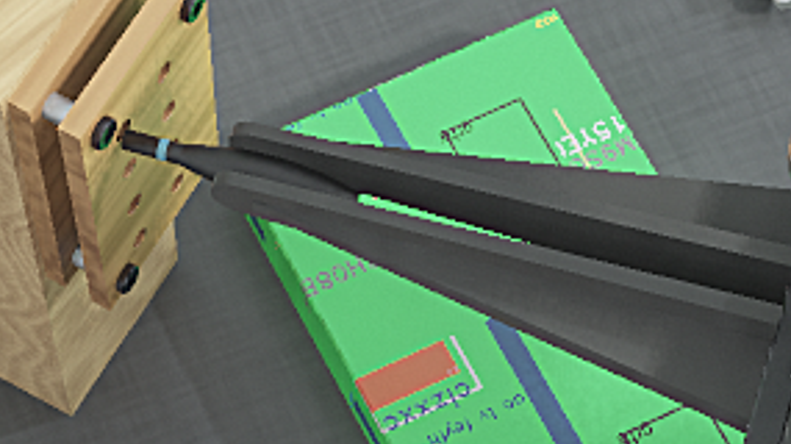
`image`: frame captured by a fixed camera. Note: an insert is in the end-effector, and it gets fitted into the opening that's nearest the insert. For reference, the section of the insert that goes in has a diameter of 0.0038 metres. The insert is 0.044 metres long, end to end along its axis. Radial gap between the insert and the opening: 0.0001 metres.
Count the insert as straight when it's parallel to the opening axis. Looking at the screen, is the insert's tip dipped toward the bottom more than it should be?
Yes

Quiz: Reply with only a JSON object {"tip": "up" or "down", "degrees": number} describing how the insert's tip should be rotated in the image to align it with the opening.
{"tip": "up", "degrees": 12}

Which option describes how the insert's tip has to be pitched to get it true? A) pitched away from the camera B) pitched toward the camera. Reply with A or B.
A

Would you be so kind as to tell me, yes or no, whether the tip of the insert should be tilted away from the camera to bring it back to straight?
Yes
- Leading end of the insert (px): (124, 139)
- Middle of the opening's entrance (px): (123, 130)
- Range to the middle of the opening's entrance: 49.4 cm
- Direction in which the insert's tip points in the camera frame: [-0.95, -0.28, 0.15]
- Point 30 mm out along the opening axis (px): (267, 205)

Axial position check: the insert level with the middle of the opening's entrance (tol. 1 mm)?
Yes
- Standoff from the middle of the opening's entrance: 0.0006 m
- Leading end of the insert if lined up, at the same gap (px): (126, 131)
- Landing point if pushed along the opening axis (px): (121, 137)
